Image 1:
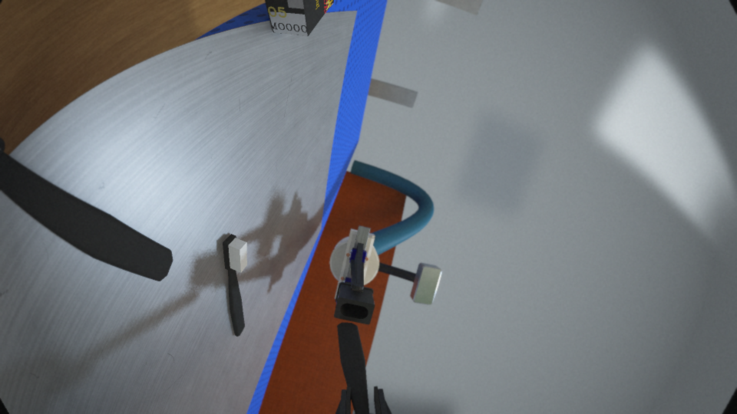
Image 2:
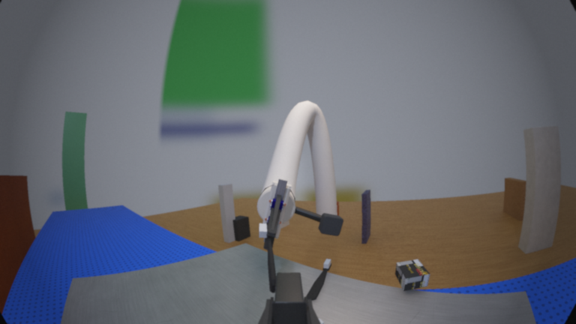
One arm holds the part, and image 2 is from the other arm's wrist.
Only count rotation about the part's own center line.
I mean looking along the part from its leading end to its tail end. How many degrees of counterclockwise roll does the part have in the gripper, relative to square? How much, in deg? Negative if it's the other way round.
9
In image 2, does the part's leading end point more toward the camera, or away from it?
toward
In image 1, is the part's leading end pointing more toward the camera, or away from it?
away
